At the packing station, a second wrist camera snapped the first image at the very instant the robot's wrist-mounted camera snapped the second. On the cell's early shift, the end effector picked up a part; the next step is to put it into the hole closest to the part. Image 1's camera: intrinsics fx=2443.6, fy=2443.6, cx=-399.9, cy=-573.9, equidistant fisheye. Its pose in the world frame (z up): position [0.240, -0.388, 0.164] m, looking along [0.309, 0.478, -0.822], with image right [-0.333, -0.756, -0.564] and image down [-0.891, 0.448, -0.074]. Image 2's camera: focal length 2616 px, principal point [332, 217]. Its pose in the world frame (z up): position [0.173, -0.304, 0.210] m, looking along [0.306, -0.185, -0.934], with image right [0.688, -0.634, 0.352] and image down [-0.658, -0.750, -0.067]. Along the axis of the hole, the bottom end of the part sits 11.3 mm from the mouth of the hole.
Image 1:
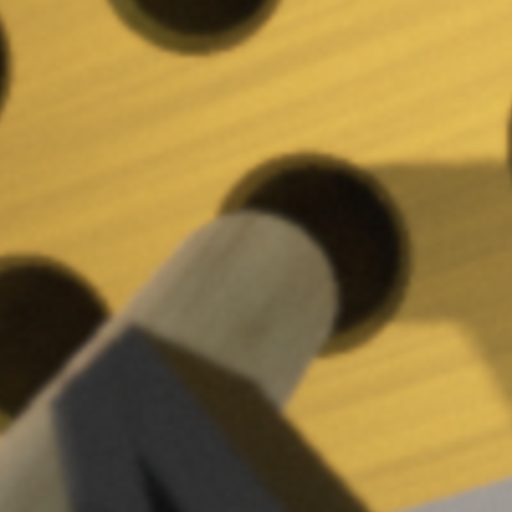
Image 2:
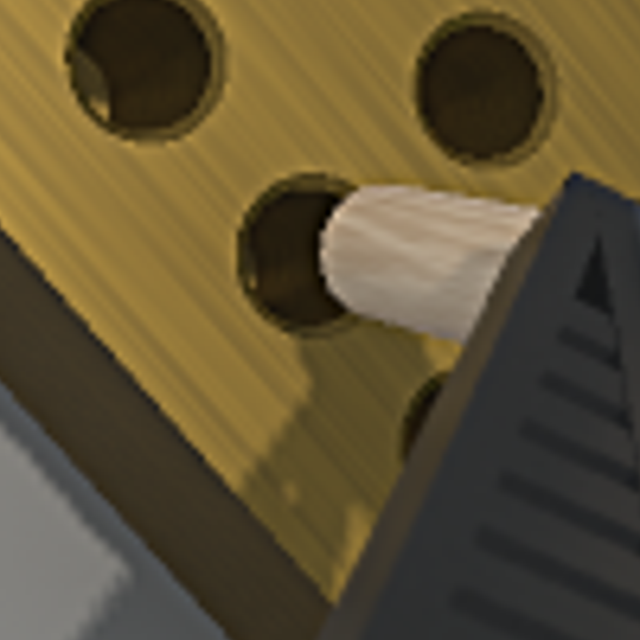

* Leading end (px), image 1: [248, 298]
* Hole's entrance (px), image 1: [309, 255]
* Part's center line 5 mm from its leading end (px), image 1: [228, 325]
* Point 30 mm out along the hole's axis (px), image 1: [91, 412]
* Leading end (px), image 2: [383, 251]
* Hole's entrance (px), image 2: [314, 256]
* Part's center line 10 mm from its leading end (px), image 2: [449, 266]
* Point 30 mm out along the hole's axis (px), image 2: [489, 229]
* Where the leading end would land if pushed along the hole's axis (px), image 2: [323, 260]
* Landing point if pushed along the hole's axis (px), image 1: [318, 247]
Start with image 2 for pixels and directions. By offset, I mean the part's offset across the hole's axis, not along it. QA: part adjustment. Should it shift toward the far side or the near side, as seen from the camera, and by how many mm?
Near side, 0.6 mm
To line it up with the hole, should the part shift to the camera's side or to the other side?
the camera's side
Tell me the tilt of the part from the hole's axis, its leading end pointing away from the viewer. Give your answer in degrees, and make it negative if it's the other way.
-1
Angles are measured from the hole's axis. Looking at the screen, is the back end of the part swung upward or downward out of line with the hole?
downward
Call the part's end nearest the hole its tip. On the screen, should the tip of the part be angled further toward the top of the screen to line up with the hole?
No
